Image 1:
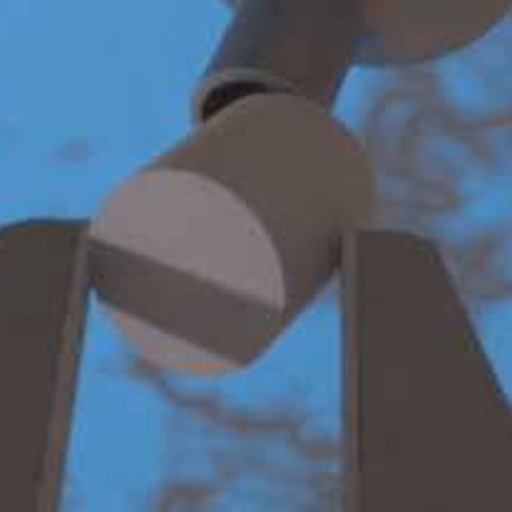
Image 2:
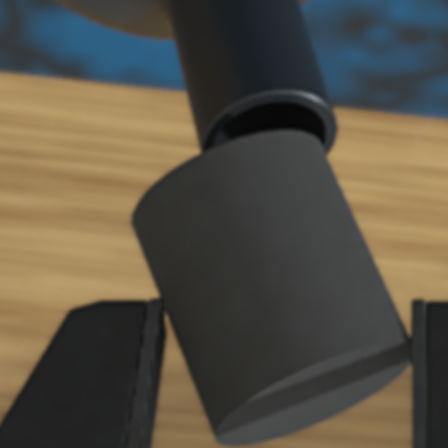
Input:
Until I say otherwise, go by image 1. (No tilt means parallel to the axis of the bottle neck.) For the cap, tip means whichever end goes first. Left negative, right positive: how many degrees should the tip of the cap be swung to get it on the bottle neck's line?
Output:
-15°
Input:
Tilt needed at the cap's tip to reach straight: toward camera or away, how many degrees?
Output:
Toward, 14°
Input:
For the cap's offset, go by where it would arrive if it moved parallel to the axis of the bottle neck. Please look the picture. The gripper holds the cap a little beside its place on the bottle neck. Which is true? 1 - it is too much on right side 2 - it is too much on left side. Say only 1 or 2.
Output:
1
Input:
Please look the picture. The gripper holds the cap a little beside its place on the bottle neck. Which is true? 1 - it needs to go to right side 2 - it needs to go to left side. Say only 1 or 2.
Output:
2
